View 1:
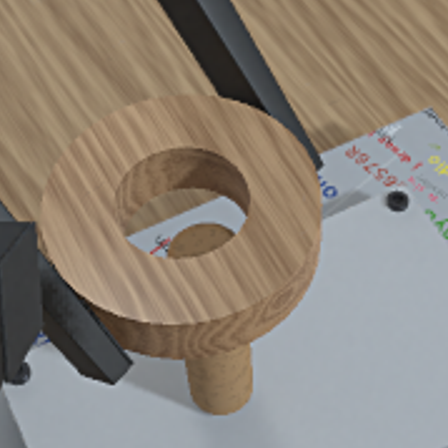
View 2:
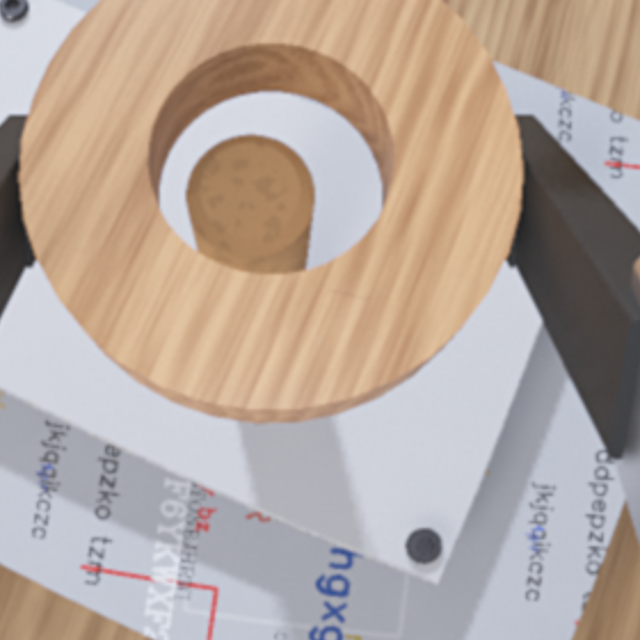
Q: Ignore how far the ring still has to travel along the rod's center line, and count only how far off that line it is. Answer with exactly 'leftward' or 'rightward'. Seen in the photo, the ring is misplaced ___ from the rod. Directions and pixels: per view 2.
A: rightward

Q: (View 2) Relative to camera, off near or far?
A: Near

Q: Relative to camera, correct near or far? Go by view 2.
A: Far
